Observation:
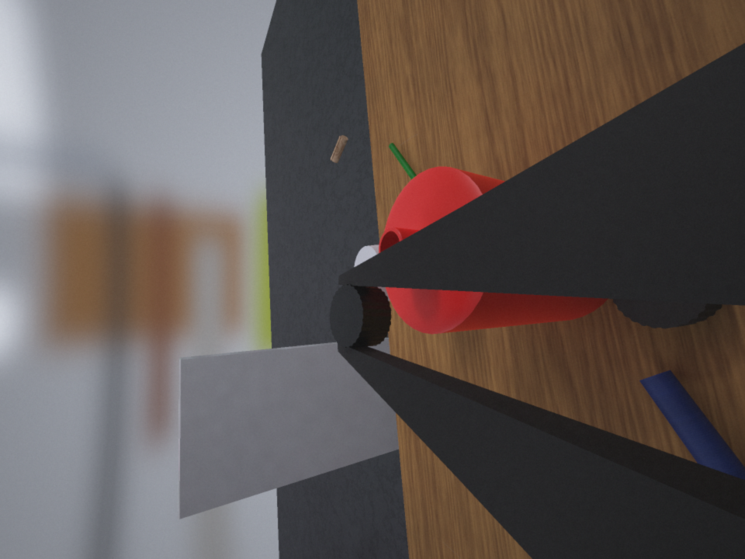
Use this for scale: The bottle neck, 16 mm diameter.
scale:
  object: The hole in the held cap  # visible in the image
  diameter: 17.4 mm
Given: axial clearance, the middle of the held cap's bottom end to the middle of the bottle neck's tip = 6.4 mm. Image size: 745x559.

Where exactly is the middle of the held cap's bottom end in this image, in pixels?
[372, 315]
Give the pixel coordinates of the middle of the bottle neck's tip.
[389, 249]
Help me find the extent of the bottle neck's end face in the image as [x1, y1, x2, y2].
[378, 227, 402, 270]
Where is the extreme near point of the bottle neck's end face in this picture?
[402, 247]
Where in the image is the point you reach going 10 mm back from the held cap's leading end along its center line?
[349, 315]
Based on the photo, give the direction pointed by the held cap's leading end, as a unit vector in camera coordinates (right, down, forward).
[0.80, 0.07, 0.60]
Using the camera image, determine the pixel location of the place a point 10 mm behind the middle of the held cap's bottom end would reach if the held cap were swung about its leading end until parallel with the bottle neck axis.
[347, 317]
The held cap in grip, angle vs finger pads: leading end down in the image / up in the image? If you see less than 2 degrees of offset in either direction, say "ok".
Down
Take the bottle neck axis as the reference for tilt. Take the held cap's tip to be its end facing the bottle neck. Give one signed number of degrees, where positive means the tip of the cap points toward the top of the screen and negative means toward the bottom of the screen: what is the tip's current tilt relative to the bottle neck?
-4
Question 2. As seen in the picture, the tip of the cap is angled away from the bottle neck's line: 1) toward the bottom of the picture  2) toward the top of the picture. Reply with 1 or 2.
1
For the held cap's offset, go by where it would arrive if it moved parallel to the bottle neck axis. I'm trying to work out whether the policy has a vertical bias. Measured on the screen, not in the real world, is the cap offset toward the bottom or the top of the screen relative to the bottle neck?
Bottom
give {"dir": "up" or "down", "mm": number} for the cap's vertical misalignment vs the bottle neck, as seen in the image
{"dir": "down", "mm": 24}
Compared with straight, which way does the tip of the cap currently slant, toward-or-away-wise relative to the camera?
Away from the camera
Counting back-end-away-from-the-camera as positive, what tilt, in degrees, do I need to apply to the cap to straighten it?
6 degrees
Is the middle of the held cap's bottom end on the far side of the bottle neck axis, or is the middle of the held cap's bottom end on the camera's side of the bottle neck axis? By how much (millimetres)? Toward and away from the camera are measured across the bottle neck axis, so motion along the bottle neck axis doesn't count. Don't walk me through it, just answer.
Far side, 1 mm
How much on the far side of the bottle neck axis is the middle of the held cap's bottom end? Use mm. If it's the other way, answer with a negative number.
1
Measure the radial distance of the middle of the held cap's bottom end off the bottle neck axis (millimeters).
24 mm
